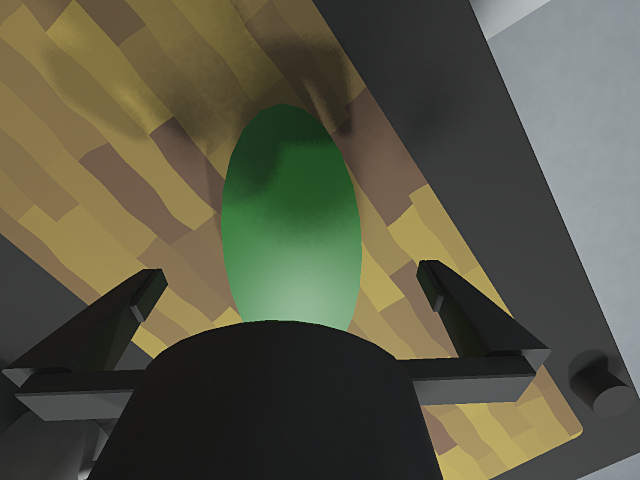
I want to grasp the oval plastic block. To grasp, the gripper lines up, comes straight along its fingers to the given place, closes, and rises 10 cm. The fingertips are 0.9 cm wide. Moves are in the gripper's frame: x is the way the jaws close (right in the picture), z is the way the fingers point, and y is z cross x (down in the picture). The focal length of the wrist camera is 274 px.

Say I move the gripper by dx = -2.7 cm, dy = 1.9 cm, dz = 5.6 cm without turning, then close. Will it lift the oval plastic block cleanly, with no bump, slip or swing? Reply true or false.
false

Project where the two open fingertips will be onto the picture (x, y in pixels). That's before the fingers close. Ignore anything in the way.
(171, 242) and (340, 237)

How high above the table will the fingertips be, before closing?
0.9 cm

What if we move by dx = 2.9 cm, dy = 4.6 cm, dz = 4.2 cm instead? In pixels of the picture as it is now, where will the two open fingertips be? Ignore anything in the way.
(263, 286) and (427, 281)

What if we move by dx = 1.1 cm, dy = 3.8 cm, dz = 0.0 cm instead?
(213, 334) and (425, 326)
